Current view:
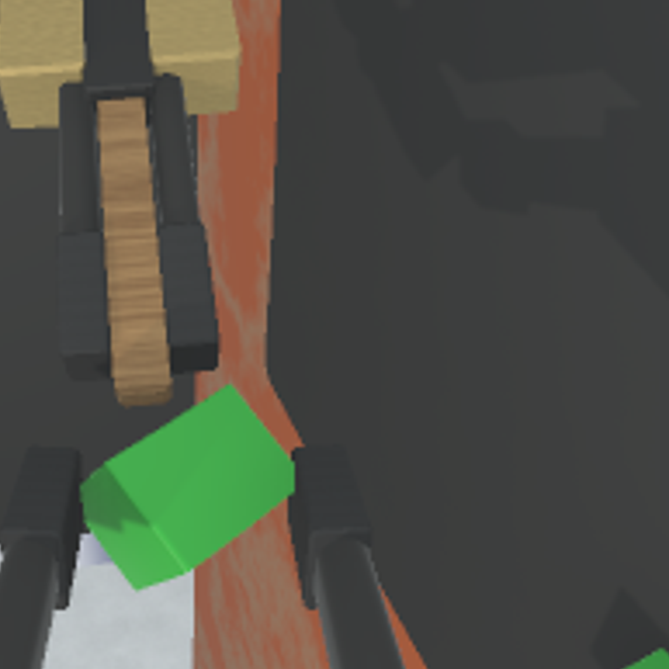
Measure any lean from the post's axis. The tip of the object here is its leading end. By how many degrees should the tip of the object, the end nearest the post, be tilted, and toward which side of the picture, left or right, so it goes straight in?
30° to the right
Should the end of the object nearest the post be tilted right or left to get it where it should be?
right
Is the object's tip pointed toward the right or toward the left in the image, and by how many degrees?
Toward the left, 30°
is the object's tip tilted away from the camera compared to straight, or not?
no
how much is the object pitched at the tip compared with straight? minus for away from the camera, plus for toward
+11°
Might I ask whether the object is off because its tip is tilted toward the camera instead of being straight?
Yes
